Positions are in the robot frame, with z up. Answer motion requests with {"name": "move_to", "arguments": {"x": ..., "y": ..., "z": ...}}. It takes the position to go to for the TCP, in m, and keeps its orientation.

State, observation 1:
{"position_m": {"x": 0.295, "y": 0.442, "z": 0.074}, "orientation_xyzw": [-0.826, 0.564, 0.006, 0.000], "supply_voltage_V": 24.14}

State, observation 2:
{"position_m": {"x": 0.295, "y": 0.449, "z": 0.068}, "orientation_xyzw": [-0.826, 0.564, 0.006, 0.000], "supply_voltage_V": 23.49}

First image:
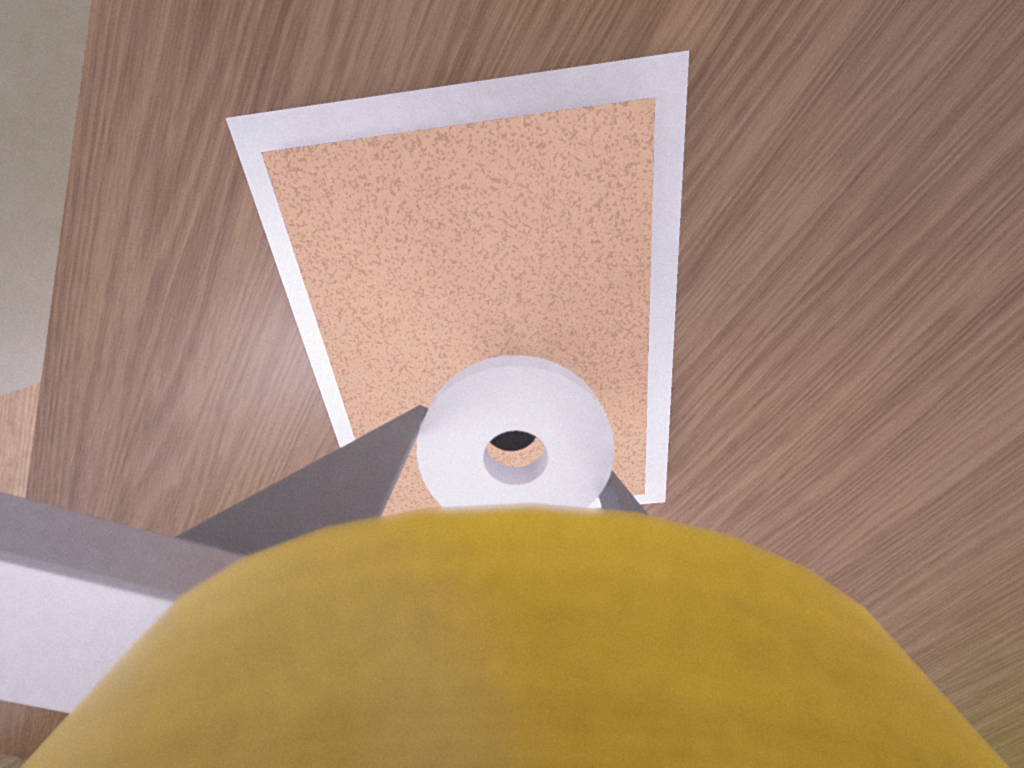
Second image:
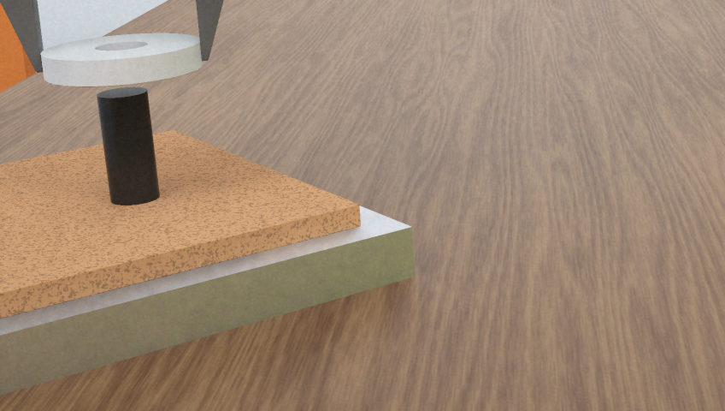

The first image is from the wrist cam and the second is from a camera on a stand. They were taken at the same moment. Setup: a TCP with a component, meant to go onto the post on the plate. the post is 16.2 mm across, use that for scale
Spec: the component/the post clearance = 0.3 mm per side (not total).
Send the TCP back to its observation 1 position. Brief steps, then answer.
Now at {"x": 0.295, "y": 0.449, "z": 0.068}
Move by {"x": 0.000, "y": -0.007, "z": 0.006}
x: 0.295 + 0.000 = 0.295
y: 0.449 - 0.007 = 0.442
z: 0.068 + 0.006 = 0.074
Answer: {"name": "move_to", "arguments": {"x": 0.295, "y": 0.442, "z": 0.074}}

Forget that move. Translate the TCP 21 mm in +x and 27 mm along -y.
{"name": "move_to", "arguments": {"x": 0.316, "y": 0.422, "z": 0.068}}

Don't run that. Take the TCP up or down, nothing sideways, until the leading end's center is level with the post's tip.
{"name": "move_to", "arguments": {"x": 0.295, "y": 0.449, "z": 0.061}}
